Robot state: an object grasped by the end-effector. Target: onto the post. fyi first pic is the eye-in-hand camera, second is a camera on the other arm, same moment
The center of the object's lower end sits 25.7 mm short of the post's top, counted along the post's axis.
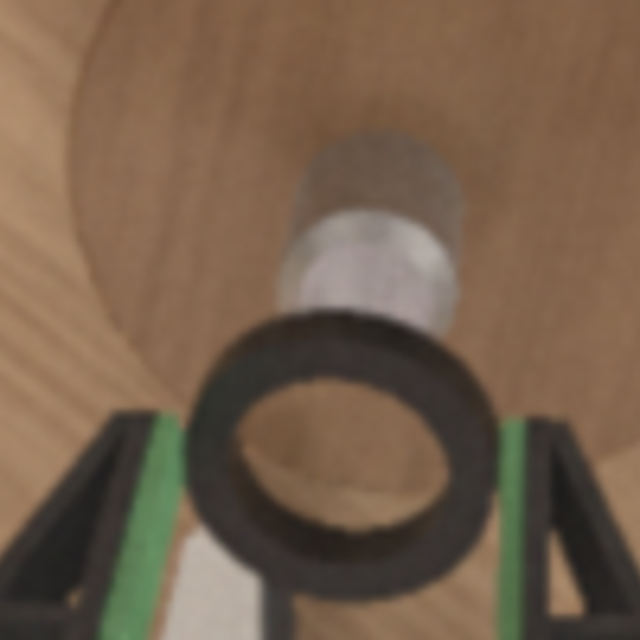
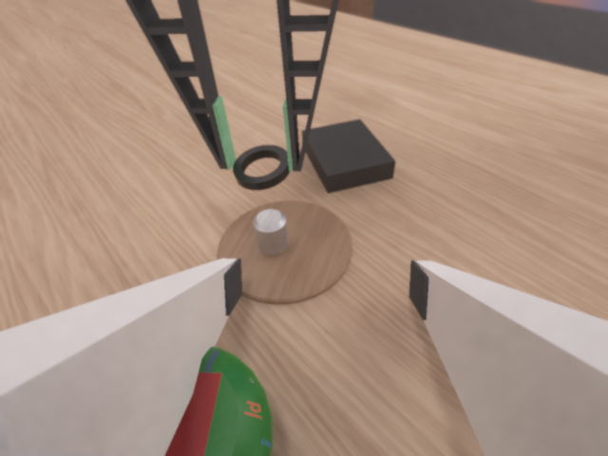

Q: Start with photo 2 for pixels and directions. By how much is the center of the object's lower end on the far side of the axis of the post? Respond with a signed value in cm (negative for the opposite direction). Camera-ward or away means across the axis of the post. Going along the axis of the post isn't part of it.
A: 0.24
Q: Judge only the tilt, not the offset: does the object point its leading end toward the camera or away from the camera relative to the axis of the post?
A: Away
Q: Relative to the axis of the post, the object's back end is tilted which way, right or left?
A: Left
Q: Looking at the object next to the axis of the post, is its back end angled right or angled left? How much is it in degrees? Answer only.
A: Left, 7°
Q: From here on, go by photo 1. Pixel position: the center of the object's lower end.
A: (347, 438)
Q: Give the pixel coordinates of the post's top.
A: (365, 304)
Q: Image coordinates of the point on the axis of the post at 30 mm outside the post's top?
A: (340, 497)
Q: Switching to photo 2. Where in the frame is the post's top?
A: (269, 217)
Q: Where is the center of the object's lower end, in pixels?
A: (263, 170)
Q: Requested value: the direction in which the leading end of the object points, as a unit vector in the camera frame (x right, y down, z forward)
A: [0.16, 0.63, 0.76]
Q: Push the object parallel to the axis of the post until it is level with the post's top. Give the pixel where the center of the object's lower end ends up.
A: (270, 214)
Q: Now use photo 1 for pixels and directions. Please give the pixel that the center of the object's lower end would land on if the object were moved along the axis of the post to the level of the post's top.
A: (368, 278)
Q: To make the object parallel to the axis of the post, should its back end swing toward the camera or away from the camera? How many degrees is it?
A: Toward, 6°
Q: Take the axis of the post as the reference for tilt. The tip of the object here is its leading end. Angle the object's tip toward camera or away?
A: away
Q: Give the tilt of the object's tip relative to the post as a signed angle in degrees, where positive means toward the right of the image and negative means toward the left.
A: +5°
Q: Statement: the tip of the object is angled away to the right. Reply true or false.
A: true
